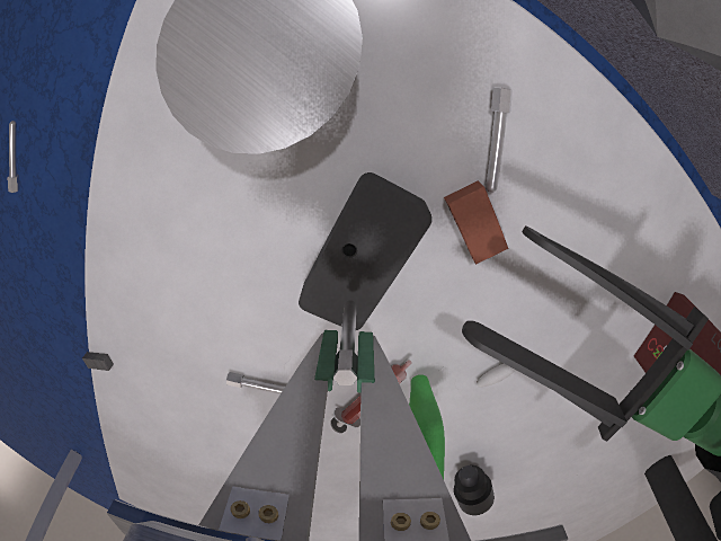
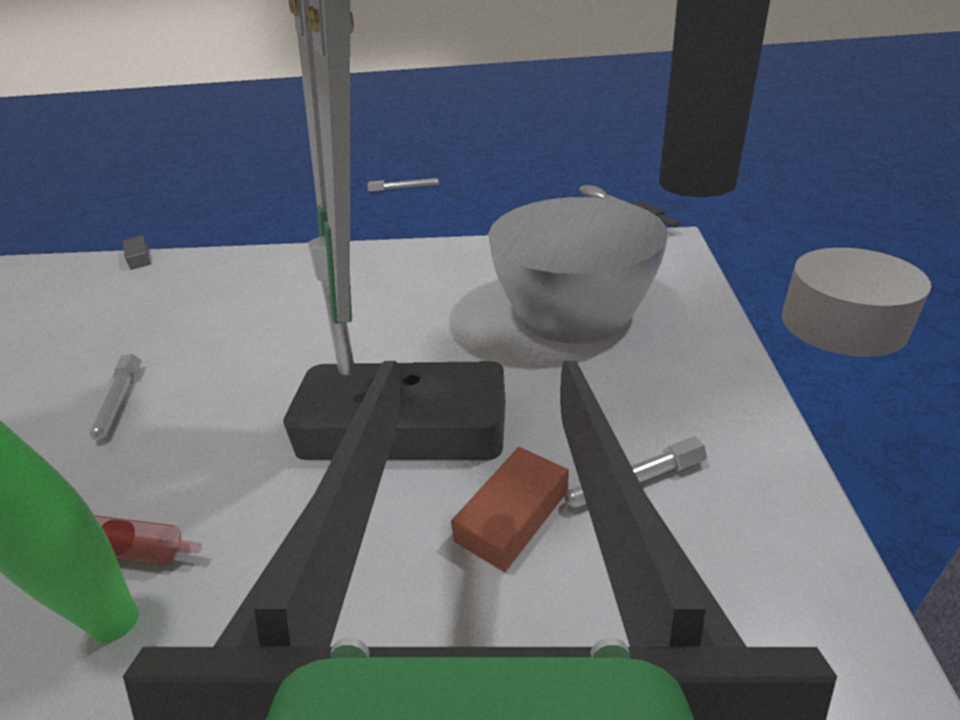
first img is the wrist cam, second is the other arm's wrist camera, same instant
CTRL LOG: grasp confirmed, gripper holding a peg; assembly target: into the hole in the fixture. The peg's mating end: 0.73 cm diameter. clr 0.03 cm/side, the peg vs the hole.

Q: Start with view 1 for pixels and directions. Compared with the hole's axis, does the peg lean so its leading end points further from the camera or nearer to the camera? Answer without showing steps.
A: further

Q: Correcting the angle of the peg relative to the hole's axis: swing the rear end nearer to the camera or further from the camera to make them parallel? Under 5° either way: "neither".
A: neither

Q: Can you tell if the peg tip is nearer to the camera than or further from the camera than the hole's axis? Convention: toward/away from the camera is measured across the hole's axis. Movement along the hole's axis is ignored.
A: further

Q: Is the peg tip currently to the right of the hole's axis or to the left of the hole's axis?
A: right

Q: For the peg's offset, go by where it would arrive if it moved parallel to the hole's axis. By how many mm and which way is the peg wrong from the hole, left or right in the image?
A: 3.5 mm right

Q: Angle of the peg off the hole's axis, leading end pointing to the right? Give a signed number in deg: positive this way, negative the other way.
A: 0
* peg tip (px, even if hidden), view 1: (350, 303)
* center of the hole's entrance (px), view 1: (349, 250)
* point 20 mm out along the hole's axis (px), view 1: (347, 267)
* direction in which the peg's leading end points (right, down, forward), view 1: [0.01, -0.44, 0.90]
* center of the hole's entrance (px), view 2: (411, 379)
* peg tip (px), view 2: (347, 375)
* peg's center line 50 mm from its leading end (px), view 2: (328, 272)
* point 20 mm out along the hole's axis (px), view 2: (404, 343)
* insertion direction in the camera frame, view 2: [0.07, 0.80, 0.60]
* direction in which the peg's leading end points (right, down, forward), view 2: [0.01, 0.81, 0.59]
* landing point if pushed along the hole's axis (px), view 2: (354, 398)
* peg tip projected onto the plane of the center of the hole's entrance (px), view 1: (351, 290)

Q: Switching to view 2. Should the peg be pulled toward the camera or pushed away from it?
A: pushed
